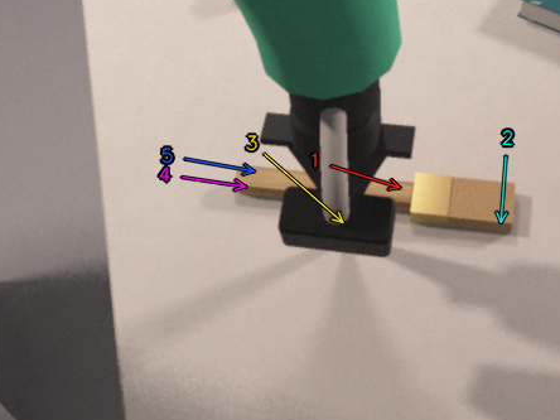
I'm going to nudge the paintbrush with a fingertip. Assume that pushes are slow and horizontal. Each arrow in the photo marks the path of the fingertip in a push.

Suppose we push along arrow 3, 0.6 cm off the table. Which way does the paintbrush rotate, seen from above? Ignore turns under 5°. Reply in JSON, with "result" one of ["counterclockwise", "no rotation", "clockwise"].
{"result": "counterclockwise"}
